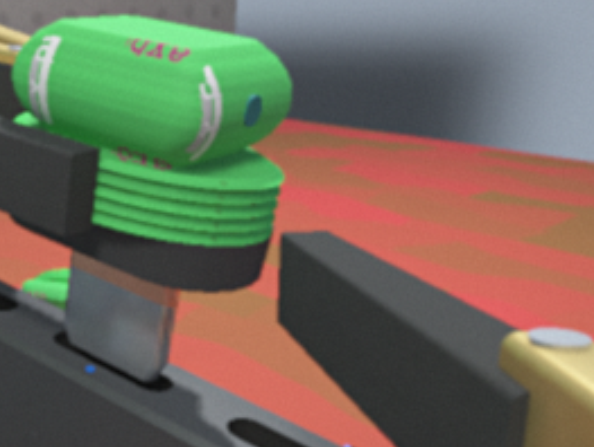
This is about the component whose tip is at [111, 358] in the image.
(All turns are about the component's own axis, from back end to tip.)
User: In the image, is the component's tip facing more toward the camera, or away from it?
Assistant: Away
